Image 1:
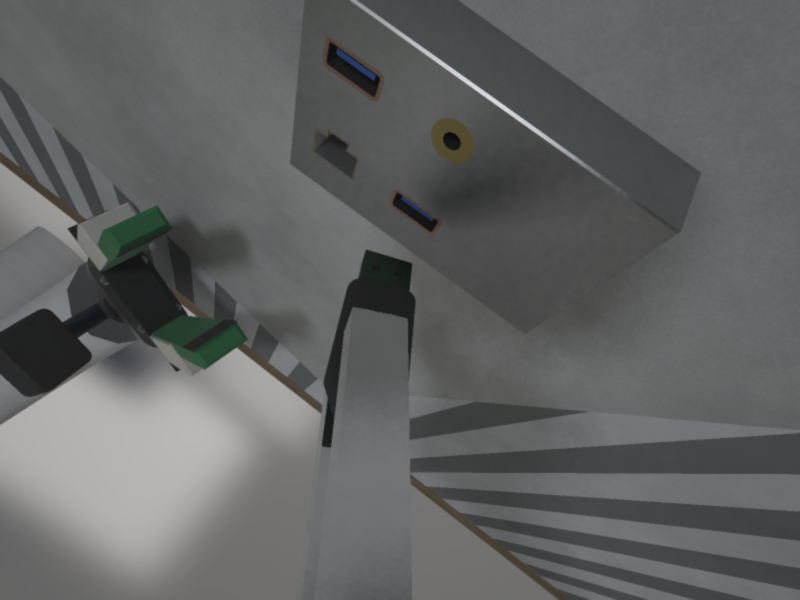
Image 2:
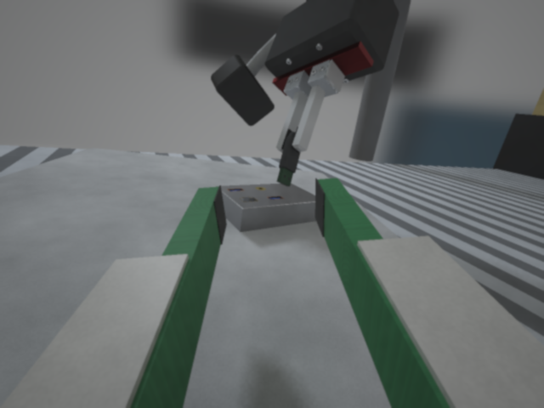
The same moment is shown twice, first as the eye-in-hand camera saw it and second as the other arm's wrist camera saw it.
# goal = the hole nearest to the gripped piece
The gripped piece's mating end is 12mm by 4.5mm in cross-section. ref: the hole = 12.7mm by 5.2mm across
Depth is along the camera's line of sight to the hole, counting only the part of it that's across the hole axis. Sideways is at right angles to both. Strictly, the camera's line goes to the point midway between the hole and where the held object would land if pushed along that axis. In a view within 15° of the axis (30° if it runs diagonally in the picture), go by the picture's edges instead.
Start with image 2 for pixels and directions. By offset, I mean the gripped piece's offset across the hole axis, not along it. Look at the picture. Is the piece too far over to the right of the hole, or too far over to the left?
right
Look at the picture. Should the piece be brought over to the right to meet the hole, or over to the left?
left
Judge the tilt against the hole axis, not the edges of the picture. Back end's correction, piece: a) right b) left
b
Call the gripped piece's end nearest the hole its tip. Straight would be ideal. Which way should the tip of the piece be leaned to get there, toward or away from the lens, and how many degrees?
Away from the lens, 28°
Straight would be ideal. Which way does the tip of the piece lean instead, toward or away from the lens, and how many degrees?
Toward the lens, 28°
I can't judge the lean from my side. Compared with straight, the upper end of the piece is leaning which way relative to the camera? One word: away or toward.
away
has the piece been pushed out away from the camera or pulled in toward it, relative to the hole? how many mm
pulled in toward the camera, 3.0 mm
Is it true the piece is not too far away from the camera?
Yes
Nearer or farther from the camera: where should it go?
farther
